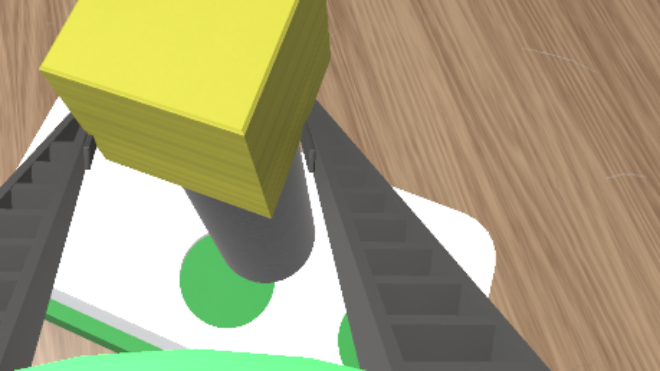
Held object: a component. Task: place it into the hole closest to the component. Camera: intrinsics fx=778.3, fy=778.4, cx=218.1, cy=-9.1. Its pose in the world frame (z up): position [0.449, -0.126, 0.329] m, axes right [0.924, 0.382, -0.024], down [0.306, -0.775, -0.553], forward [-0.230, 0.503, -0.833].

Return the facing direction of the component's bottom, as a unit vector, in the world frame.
[0.12, 0.05, -0.99]

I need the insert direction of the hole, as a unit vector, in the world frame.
[0.00, 0.00, -1.00]

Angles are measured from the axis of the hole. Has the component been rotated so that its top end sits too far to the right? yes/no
no

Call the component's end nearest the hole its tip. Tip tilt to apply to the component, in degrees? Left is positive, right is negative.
+8°

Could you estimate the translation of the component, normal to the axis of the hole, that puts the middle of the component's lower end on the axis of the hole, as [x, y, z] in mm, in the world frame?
[-9.8, -5.2, 0.0]

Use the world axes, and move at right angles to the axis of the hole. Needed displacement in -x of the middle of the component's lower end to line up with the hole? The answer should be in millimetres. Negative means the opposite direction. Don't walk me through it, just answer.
9.8

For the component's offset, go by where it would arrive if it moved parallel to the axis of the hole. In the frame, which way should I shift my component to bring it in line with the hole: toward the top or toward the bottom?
bottom

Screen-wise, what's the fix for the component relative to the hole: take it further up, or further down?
Take it further down on the screen.

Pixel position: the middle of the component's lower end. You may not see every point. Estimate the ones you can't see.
(265, 232)

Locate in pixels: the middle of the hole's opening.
(227, 276)

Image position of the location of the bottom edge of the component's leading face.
(267, 283)

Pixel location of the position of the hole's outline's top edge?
(226, 228)

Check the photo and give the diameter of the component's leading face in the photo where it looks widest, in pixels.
99 px

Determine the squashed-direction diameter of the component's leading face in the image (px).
97 px

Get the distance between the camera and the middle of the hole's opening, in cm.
26.3 cm

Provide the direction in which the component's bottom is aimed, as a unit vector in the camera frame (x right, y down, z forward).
[0.16, 0.55, 0.82]

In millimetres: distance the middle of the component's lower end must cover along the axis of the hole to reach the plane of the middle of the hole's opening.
Hard to tell when looking along the axis: probably 41 to 69 mm. A look from the side would help.

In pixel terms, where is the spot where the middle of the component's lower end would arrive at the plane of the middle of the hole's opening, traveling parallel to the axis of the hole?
(261, 273)

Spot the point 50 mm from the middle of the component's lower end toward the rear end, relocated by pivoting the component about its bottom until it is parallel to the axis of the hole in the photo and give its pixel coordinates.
(271, 163)
